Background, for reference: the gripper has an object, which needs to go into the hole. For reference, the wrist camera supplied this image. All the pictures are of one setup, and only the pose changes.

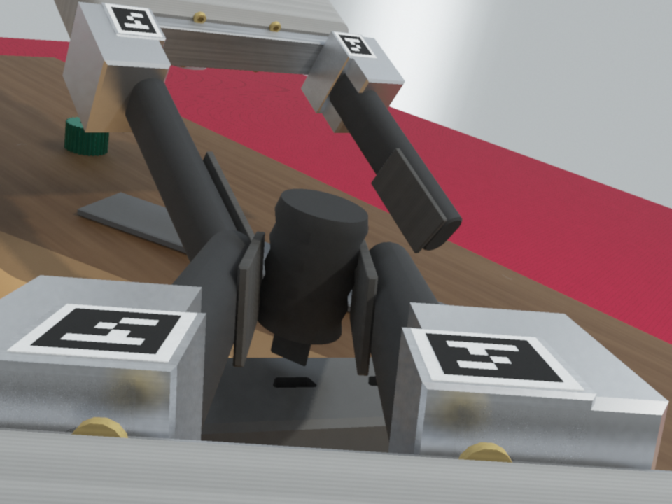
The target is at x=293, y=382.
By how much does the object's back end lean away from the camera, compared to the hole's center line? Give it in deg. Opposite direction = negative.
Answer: 0
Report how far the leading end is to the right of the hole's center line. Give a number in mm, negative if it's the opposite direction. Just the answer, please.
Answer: -2
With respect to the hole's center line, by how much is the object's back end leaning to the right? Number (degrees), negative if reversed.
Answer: 0
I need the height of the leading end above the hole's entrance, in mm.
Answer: 4 mm

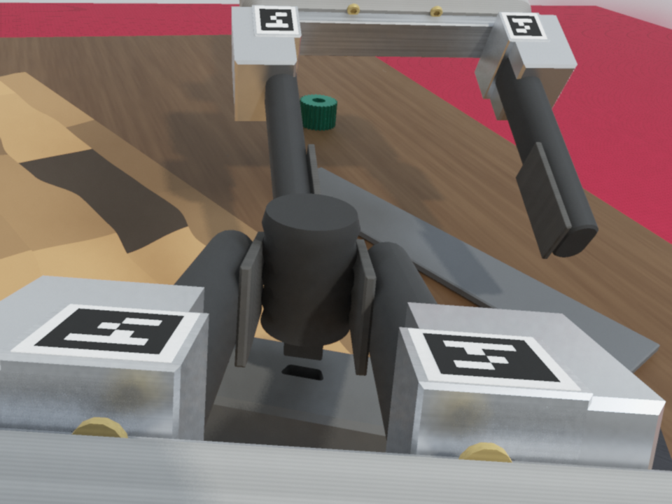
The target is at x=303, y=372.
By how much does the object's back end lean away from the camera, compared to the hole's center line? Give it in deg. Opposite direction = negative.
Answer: 0
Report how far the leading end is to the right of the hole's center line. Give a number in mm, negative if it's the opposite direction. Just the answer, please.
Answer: 0
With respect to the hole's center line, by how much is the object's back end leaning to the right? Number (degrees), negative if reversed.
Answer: -1
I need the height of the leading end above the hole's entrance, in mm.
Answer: 8 mm

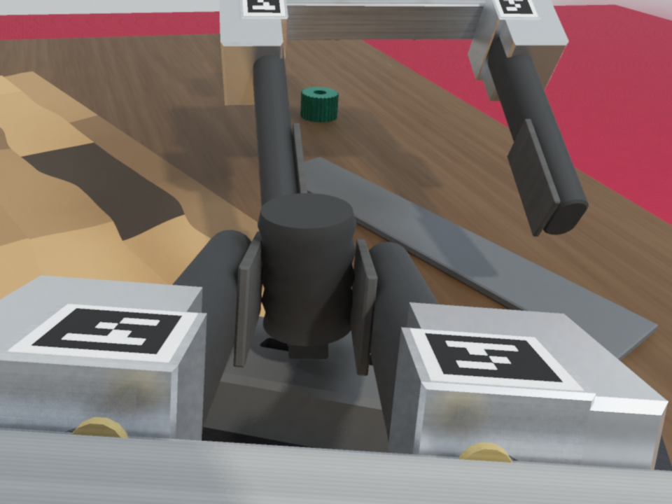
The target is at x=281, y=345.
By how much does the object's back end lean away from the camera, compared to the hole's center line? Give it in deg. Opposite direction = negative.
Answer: +1
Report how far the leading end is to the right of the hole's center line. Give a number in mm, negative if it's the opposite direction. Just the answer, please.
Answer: +7
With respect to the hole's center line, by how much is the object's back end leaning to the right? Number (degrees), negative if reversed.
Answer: -3
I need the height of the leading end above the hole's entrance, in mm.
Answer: 2 mm

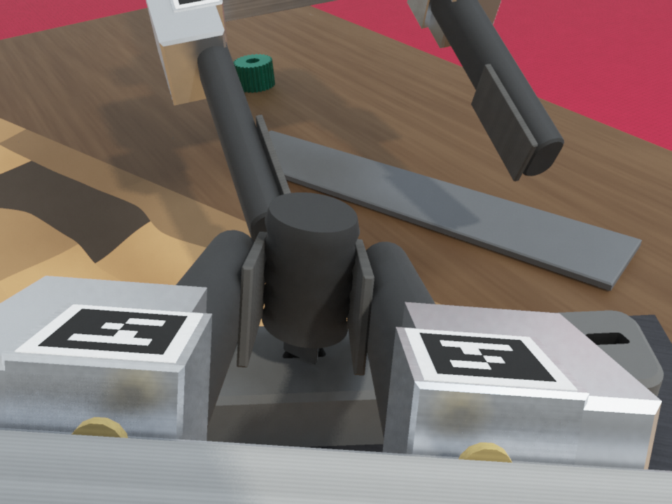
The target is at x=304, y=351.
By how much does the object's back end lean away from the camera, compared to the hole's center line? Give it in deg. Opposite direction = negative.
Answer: +3
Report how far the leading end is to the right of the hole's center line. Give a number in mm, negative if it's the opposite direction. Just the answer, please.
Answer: -1
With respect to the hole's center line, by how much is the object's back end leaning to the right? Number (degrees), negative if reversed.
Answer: +9
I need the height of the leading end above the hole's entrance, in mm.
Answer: 1 mm

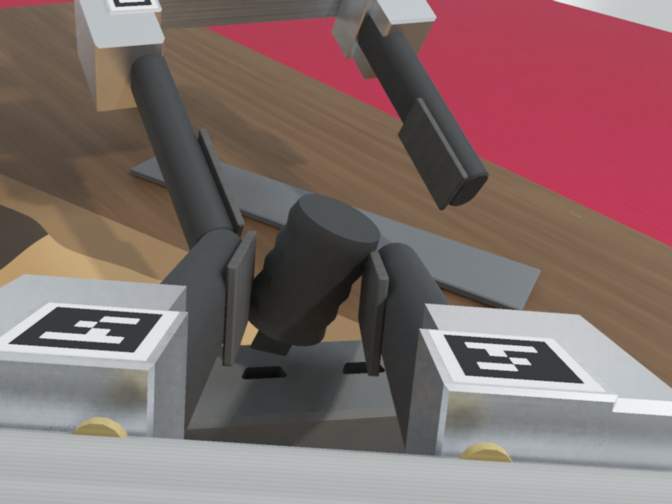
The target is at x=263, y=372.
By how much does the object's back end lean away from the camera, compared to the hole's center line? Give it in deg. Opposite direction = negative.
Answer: +2
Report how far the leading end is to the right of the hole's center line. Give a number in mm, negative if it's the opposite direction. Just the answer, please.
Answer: +1
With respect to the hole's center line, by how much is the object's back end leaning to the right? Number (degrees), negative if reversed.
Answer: +21
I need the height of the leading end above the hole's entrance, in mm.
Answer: 5 mm

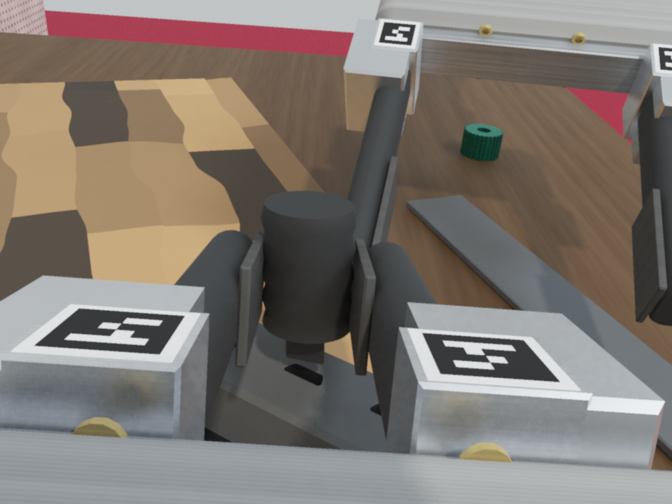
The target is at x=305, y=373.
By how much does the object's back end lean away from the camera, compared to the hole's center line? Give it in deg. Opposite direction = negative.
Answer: +5
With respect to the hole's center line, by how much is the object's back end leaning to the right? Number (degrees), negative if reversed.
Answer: -2
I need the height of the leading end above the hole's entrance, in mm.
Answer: 7 mm

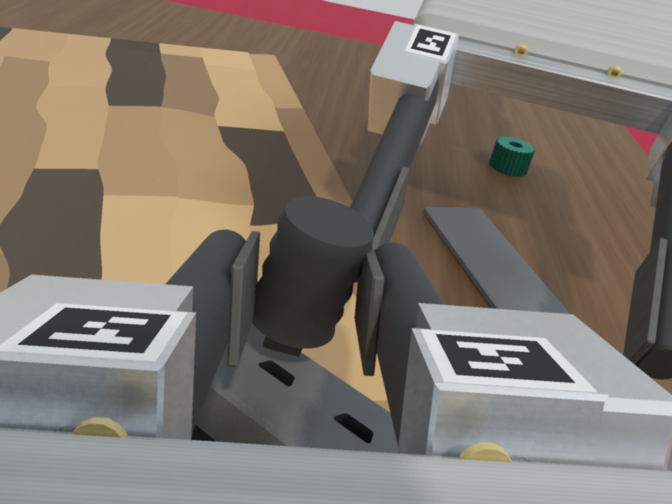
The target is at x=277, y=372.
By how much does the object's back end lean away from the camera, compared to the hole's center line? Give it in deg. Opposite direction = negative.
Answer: -3
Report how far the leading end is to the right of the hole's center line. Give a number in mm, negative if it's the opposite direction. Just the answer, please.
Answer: 0
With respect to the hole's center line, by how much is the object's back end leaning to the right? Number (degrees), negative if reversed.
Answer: +8
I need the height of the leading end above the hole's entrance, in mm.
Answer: 8 mm
